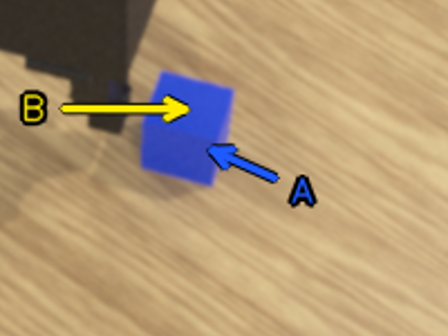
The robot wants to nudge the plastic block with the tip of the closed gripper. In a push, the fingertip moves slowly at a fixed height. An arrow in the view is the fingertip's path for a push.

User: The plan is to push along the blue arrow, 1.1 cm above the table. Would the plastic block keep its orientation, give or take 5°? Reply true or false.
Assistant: true
